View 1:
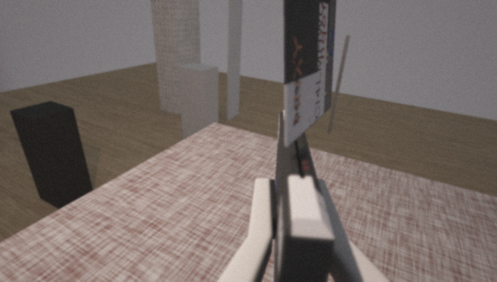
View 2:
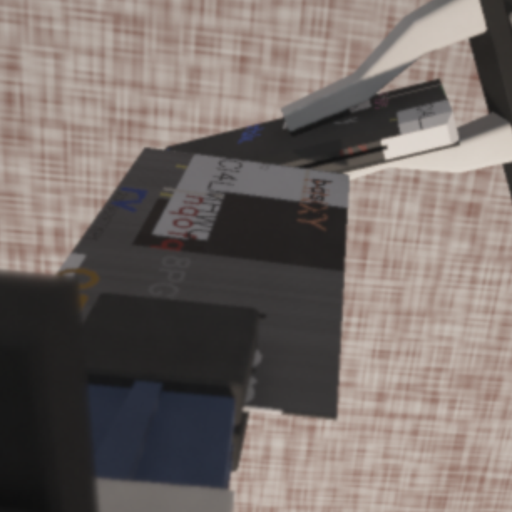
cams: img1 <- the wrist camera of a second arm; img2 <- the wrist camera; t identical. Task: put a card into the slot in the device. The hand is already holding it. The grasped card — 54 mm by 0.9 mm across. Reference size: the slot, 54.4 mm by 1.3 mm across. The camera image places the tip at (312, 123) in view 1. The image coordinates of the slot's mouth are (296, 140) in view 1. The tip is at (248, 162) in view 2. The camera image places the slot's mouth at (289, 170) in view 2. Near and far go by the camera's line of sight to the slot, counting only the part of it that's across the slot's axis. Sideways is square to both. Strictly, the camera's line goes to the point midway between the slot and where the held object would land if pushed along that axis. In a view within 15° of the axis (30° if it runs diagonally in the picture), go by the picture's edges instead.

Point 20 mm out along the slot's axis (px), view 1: (301, 81)
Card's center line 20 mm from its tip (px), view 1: (314, 67)
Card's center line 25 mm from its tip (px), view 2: (232, 208)
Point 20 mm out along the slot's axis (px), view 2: (281, 200)
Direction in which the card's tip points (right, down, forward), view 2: [0.00, -0.48, 0.88]
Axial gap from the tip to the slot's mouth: 4 mm
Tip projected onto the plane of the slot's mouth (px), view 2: (250, 157)
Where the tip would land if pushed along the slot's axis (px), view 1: (311, 133)
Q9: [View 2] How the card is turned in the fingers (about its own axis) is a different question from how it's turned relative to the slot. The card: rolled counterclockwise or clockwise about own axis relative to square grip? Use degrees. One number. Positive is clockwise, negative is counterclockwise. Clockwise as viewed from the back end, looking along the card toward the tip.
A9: 1
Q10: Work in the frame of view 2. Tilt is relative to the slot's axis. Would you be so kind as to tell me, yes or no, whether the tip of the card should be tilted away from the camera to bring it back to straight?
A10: Yes
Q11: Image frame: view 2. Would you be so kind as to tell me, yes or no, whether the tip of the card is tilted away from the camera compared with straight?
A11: No
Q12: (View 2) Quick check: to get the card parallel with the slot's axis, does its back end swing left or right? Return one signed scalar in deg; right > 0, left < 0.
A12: -2
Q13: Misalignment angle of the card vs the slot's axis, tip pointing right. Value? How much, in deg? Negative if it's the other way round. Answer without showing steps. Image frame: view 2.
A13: -2
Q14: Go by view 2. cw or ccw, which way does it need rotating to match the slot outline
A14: ccw
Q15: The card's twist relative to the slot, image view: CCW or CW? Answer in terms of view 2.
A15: CW
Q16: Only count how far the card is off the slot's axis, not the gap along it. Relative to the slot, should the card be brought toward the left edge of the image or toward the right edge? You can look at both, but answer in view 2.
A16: It should be brought toward the right edge.
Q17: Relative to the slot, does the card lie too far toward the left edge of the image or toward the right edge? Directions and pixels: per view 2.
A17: It lies too far toward the left edge.
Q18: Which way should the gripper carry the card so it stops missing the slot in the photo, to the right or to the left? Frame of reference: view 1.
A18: It should carry it to the left.
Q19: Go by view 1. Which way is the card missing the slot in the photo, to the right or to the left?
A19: It's missing it to the right.
